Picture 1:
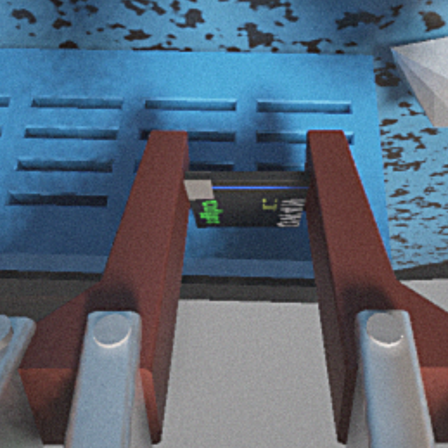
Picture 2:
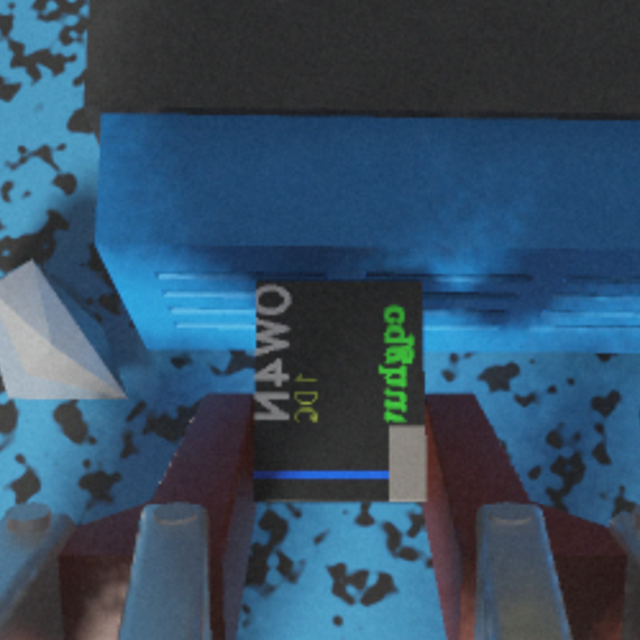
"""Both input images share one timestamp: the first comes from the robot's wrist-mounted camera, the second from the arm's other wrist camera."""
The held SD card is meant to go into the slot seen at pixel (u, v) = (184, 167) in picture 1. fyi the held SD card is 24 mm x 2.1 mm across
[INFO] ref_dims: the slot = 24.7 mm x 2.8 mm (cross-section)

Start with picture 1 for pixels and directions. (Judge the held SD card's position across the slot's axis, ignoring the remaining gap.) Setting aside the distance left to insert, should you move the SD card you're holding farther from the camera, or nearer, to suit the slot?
Farther
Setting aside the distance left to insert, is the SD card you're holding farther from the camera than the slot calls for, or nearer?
Nearer
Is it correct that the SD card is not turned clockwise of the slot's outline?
Yes
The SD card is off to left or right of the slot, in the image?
Right
